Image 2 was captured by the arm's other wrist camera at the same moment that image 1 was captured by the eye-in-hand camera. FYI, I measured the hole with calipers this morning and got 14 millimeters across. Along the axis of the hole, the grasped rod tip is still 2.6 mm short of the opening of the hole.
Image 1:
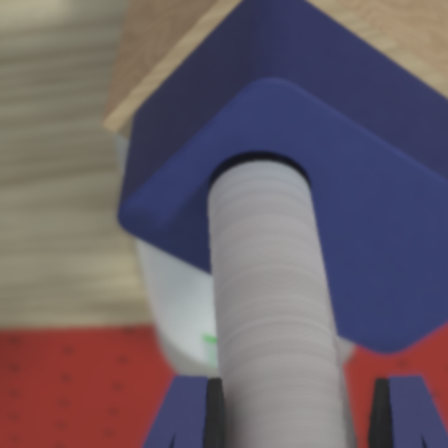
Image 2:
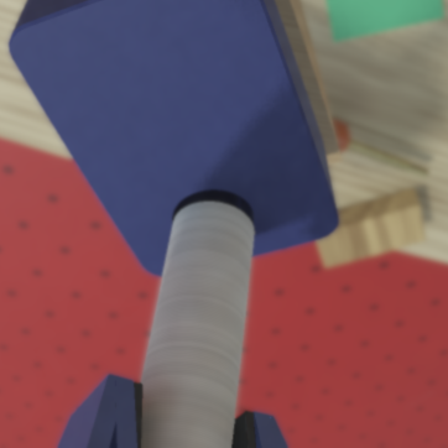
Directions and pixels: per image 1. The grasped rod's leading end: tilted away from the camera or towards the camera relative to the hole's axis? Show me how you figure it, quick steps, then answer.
Leading end at [259, 201]
30 mm back along its center line: [281, 377]
If it were straight, that would be at [257, 392]
The difference has a component of 12.9 px towards the camera
At about 4.63 px/mm, that's 12.9 / 4.63 = 2.8 mm
Its rear end leans asin(2.8 / 30) = 5° that way, so its leading end points away from the camera
=> Away
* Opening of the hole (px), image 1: [259, 187]
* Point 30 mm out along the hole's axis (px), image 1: [258, 373]
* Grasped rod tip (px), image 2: [213, 230]
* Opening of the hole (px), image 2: [213, 219]
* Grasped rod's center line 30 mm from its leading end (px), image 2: [189, 385]
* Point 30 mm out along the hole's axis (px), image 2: [215, 368]
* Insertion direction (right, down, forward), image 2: [0.03, -0.57, 0.82]
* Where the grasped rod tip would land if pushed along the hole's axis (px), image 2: [213, 219]
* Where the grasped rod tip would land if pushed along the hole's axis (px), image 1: [259, 187]
